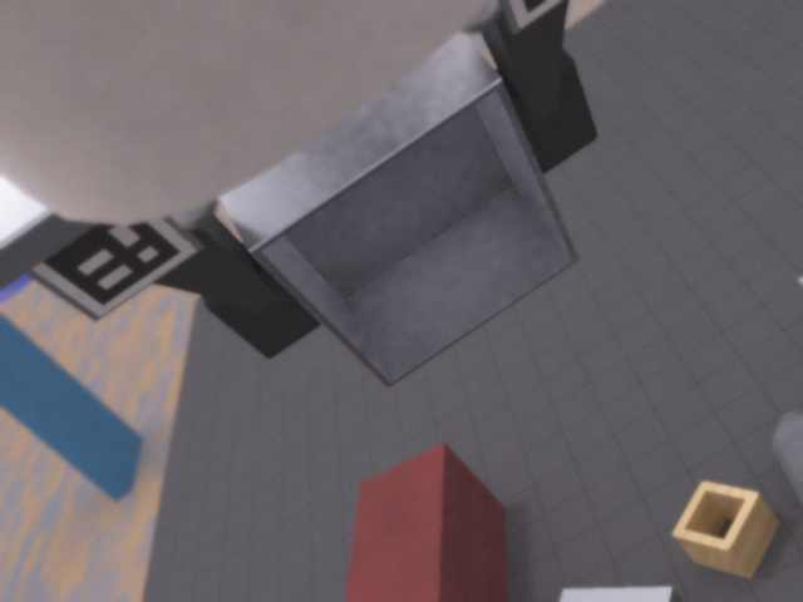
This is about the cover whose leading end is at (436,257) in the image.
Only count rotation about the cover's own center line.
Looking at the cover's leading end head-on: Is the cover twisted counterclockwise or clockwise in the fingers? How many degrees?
0.0 deg
